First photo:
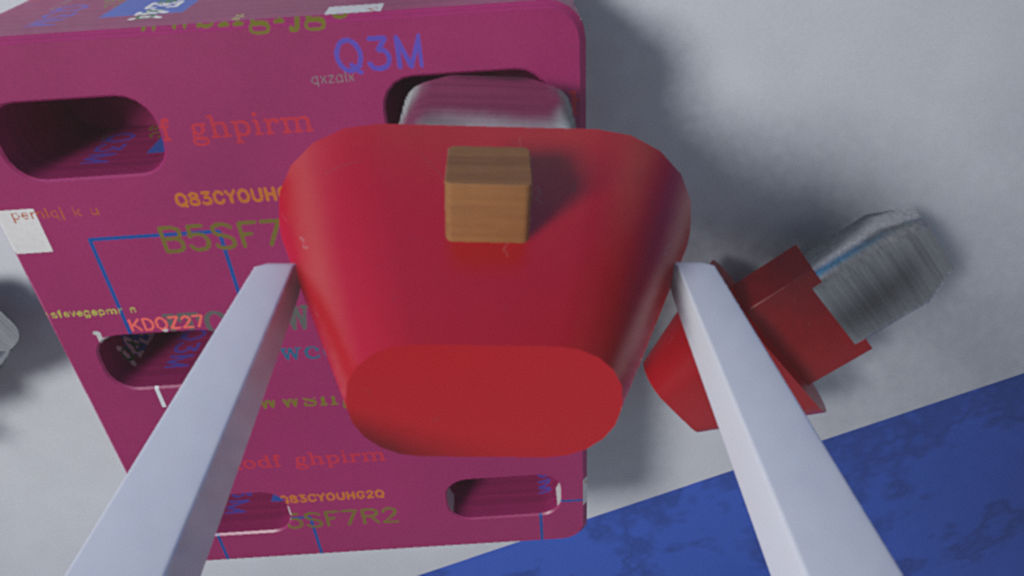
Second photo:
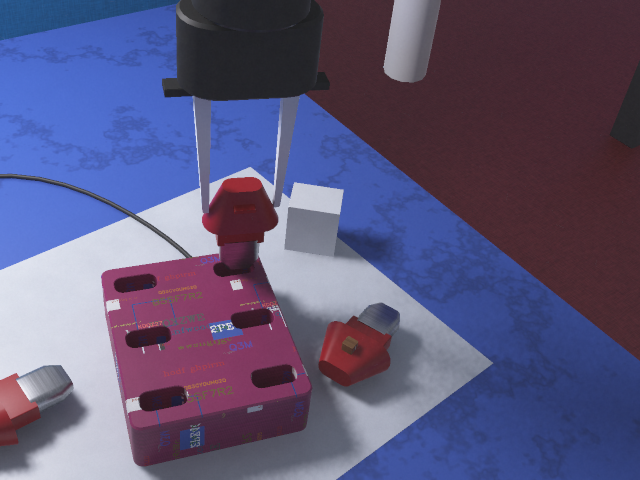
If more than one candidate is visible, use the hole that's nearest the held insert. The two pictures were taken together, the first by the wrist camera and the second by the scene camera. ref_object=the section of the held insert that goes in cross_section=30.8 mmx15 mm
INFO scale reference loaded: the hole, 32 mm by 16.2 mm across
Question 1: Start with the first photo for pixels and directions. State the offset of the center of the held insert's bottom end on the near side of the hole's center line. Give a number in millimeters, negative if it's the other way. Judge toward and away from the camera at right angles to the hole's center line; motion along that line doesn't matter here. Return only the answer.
+2.8

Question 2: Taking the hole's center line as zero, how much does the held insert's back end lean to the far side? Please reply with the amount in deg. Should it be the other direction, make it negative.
+2

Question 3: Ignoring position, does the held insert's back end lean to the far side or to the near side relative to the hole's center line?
Far side

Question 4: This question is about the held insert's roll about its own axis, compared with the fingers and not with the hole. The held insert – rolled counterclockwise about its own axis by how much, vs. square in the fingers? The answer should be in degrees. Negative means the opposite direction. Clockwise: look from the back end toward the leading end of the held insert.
-1

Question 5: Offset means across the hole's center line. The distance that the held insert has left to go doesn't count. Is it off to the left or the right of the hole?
right

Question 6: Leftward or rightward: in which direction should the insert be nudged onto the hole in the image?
Leftward

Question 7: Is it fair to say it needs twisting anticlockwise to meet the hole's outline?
Yes

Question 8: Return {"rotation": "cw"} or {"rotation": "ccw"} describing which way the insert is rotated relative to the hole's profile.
{"rotation": "cw"}
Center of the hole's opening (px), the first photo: [467, 114]
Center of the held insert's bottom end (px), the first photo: [488, 101]
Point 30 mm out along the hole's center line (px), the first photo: [464, 180]
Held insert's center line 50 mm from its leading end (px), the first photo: [486, 239]
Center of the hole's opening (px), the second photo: [233, 267]
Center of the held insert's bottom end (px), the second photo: [238, 264]
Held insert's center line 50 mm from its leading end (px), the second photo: [240, 217]
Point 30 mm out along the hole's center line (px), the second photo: [235, 239]
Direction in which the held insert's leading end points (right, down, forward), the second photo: [-0.10, 0.72, 0.68]
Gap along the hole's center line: 0.4 mm
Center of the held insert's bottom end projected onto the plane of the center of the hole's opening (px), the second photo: [238, 264]
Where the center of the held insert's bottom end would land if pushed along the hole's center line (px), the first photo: [488, 100]
